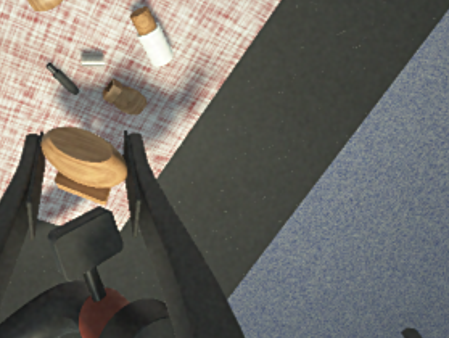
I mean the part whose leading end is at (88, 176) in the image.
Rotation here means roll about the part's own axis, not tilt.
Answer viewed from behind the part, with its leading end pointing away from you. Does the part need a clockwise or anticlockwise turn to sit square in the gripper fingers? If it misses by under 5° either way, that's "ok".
anticlockwise
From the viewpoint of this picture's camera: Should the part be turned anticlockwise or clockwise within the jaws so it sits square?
anticlockwise
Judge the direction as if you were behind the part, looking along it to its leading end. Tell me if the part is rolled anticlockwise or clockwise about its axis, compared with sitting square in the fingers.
clockwise
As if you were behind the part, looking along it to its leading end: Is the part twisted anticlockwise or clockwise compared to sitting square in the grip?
clockwise
